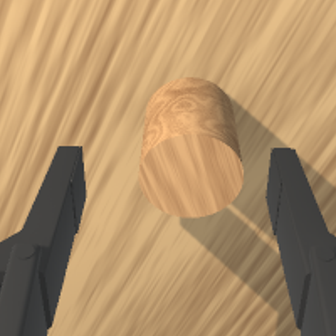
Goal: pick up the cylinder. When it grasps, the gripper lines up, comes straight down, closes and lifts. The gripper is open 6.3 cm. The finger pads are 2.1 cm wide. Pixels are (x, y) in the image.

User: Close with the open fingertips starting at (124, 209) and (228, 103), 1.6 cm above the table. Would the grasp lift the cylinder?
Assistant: Yes
